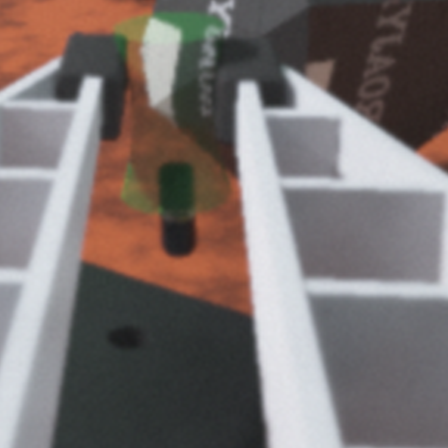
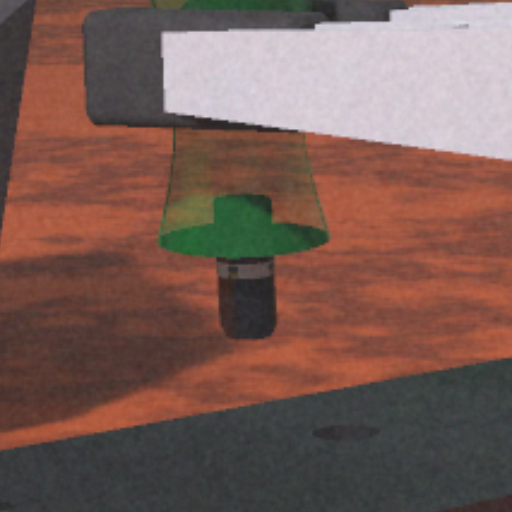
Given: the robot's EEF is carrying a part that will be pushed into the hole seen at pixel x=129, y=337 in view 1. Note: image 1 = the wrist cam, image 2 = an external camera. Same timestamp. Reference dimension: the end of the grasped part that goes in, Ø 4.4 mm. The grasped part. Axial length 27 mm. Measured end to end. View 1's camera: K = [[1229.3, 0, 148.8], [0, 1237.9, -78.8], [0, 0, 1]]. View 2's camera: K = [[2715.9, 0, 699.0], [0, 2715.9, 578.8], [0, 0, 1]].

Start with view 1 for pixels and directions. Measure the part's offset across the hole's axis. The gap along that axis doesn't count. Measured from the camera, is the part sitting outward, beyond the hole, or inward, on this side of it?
Outward

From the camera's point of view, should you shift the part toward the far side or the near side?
The near side

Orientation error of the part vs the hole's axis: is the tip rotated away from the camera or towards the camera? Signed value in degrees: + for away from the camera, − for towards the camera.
0

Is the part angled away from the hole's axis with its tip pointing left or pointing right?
Right

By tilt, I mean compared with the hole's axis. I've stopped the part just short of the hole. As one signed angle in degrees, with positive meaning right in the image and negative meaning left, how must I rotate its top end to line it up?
3°
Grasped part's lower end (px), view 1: [179, 251]
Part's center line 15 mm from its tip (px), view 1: [174, 130]
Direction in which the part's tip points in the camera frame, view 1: [0.05, 0.98, 0.19]
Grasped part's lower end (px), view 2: [249, 334]
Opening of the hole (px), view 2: [346, 432]
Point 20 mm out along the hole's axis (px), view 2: [338, 162]
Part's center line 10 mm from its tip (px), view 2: [242, 204]
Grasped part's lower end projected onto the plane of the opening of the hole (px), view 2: [252, 408]
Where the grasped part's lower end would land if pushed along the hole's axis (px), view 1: [179, 296]
